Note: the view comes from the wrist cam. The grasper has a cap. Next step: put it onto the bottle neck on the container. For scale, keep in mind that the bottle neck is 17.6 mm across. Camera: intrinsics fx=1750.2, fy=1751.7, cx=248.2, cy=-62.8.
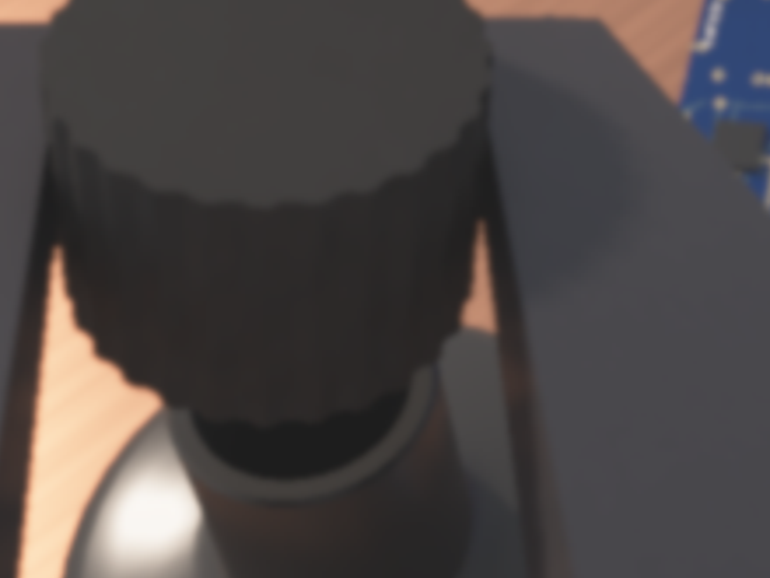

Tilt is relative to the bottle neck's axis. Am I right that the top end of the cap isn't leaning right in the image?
No

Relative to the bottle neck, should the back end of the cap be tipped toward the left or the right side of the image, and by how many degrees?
Toward the left side, 12 degrees
